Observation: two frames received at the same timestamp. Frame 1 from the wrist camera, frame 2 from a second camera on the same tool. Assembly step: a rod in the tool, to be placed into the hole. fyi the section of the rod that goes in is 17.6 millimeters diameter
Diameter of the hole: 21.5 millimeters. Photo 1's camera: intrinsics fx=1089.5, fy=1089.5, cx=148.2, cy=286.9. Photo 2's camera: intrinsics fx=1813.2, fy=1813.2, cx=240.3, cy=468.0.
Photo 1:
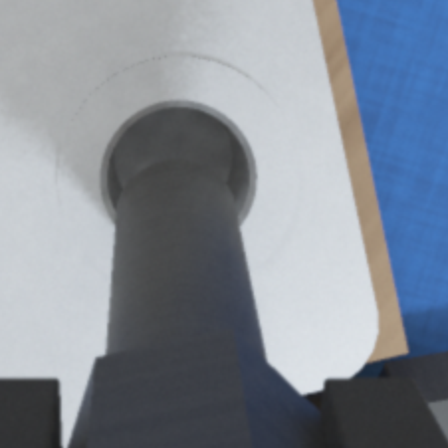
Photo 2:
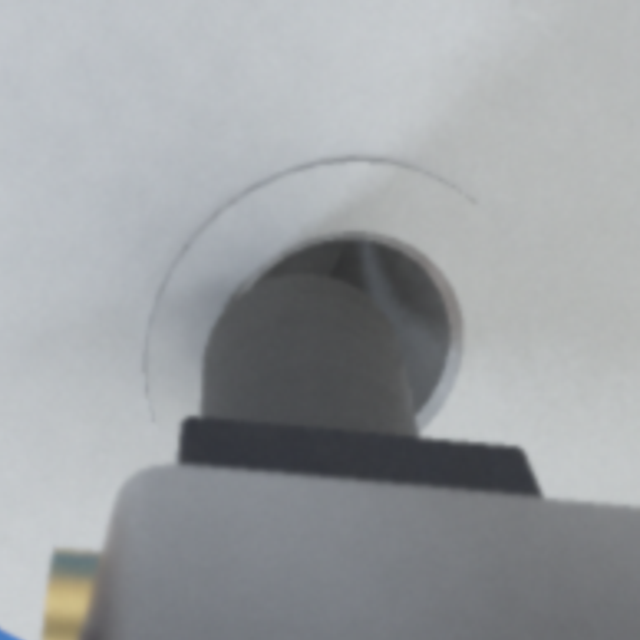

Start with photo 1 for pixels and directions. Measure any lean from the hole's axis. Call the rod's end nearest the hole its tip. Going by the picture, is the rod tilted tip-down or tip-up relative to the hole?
tip-up
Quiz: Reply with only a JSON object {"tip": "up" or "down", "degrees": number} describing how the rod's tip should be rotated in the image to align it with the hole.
{"tip": "down", "degrees": 13}
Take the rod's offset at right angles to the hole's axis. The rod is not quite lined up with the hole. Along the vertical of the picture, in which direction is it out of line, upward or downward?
Downward
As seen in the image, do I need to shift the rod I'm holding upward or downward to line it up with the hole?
upward
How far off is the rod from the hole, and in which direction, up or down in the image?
4.5 mm down
